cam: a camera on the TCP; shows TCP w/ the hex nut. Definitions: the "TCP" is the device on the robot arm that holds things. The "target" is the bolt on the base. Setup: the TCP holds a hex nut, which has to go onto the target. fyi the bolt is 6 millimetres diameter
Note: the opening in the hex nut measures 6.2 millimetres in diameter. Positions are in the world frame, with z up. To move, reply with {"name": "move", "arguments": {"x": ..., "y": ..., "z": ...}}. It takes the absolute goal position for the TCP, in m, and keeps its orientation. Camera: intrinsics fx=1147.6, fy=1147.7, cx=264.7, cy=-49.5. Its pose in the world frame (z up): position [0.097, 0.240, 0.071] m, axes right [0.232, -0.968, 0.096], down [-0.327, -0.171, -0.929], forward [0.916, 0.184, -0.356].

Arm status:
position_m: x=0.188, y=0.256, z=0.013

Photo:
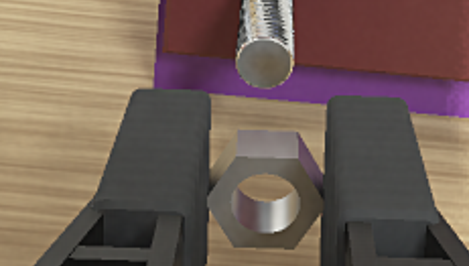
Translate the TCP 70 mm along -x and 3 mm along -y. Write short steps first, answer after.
Now at x=0.188, y=0.256, z=0.013
Move by x=-0.070, y=-0.003, z=0.000
x: 0.188 - 0.070 = 0.118
y: 0.256 - 0.003 = 0.253
z: 0.013 + 0.000 = 0.013
Final answer: {"name": "move", "arguments": {"x": 0.118, "y": 0.253, "z": 0.013}}
